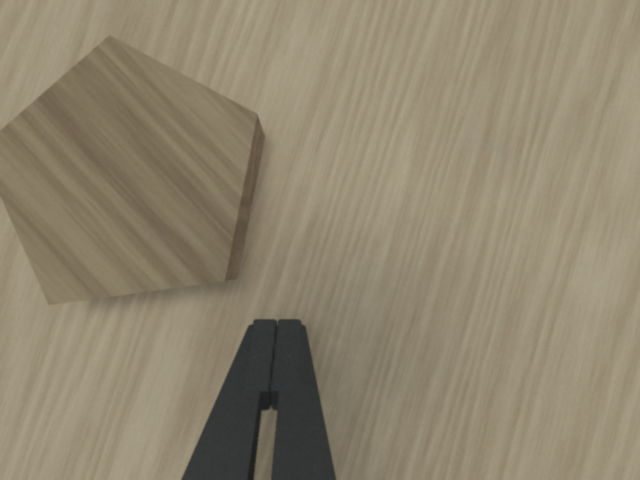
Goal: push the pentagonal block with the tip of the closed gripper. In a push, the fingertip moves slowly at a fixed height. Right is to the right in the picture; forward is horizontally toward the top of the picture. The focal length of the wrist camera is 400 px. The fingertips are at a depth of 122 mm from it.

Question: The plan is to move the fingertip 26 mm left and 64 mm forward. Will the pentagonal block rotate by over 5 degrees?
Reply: Yes

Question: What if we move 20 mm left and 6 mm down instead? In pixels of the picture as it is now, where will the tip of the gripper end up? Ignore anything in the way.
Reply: [216, 325]

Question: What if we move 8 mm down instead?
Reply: [279, 324]

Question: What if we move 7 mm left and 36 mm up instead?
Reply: [233, 355]

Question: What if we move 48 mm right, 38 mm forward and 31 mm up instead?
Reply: [472, 187]
